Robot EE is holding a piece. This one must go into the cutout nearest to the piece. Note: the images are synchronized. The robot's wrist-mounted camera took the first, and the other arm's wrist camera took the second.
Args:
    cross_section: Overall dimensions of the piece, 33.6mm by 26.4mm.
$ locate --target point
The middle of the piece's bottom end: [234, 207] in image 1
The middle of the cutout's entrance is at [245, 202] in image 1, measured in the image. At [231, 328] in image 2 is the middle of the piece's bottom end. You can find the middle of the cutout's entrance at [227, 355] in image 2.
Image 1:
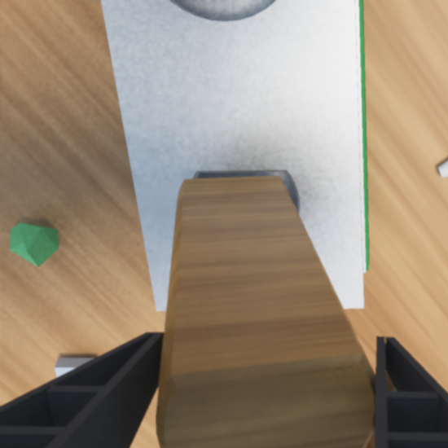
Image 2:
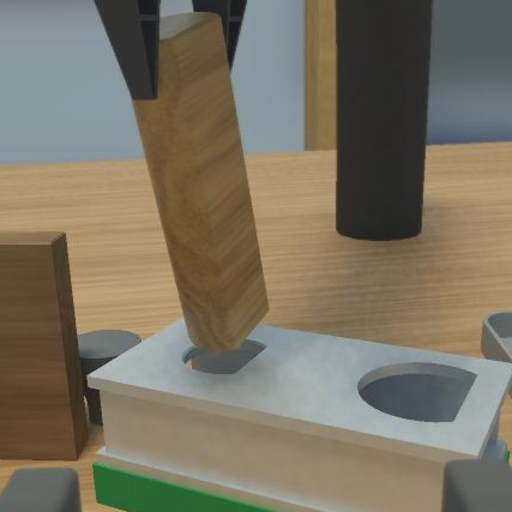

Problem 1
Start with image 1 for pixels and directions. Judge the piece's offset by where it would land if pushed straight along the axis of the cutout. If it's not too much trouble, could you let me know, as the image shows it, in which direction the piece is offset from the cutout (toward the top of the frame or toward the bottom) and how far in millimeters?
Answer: Toward the top of the frame, 1.9 mm
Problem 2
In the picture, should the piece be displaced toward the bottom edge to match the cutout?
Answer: Yes
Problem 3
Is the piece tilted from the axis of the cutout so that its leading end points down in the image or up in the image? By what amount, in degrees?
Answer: 1° up
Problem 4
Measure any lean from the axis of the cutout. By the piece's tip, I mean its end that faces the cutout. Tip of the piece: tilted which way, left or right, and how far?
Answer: 15° to the left
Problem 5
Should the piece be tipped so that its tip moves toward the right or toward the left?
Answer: Its tip should move toward the right.
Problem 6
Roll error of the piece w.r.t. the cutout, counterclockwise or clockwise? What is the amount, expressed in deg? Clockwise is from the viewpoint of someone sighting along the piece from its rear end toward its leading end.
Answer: 2° clockwise
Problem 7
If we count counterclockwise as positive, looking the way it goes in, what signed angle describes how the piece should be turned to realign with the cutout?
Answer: 2°
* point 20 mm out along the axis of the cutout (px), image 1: [231, 221]
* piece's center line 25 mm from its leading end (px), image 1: [239, 233]
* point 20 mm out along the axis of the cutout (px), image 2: [225, 306]
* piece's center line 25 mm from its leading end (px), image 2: [220, 272]
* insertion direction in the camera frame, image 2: [0.02, 0.94, 0.35]
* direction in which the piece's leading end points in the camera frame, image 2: [0.15, 0.82, 0.55]
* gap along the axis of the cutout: 11.1 mm
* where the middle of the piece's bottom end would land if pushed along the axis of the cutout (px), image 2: [232, 355]
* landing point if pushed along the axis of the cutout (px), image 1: [241, 197]
